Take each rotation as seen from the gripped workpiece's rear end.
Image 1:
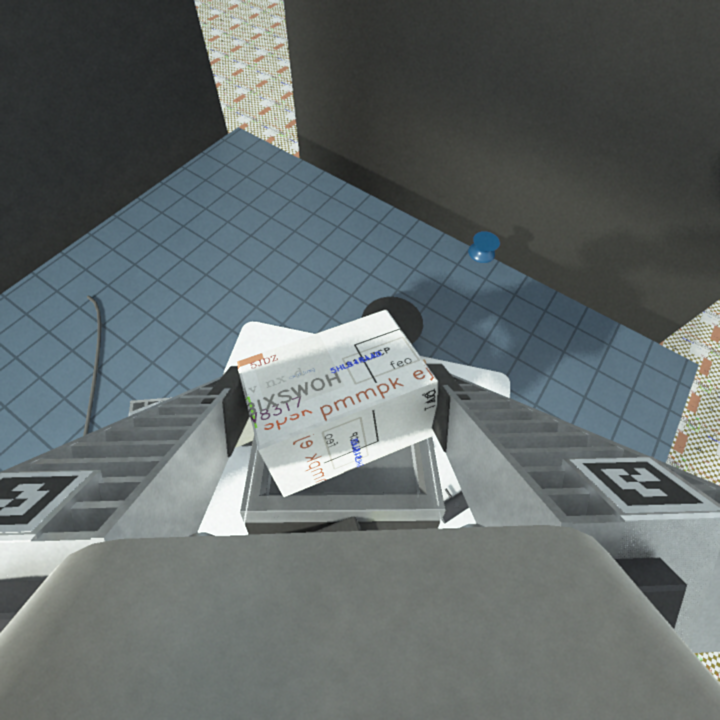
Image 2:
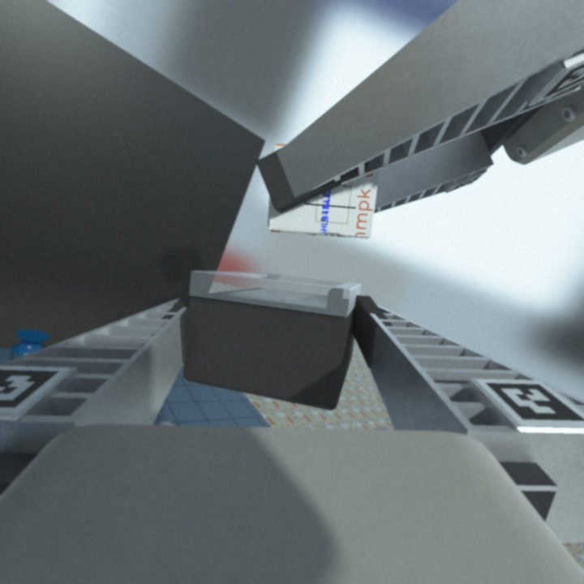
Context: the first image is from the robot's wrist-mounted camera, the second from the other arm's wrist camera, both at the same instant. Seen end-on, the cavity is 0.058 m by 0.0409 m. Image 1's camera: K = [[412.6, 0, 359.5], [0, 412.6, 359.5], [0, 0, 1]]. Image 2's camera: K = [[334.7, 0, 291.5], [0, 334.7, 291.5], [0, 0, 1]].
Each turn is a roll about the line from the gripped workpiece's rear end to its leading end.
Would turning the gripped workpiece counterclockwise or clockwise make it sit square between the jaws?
Clockwise
